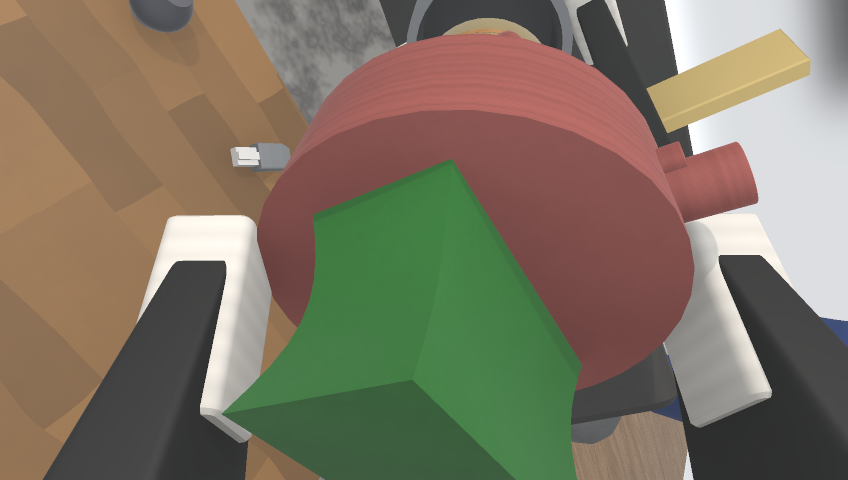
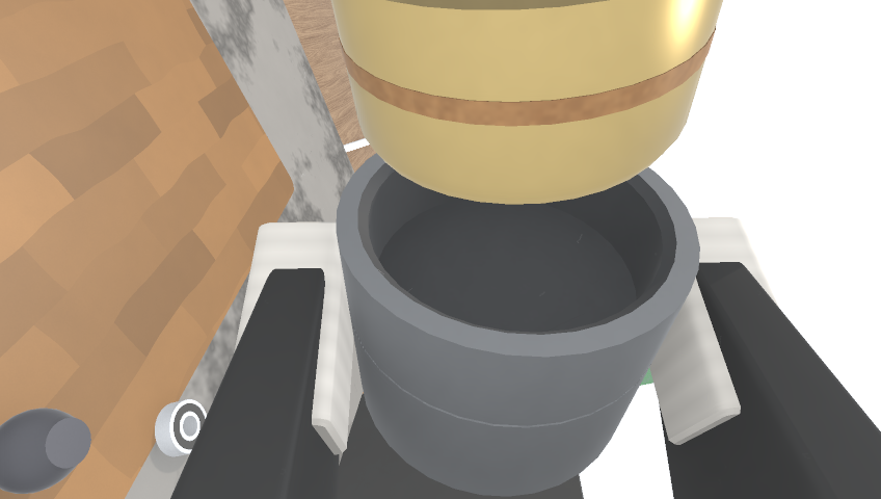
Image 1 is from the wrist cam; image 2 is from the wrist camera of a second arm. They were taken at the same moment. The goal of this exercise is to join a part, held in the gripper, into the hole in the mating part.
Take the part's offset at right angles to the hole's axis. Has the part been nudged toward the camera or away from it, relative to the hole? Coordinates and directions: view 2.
Toward it
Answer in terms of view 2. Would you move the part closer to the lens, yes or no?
No
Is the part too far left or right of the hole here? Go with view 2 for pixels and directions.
left
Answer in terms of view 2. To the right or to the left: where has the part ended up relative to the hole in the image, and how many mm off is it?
To the left, 1.1 mm
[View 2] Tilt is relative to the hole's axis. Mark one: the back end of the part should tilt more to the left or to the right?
right
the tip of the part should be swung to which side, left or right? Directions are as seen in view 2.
left
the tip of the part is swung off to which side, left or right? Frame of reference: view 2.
right
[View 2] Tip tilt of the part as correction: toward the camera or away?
As correction, the tip should be tilted 3.1° toward the camera.
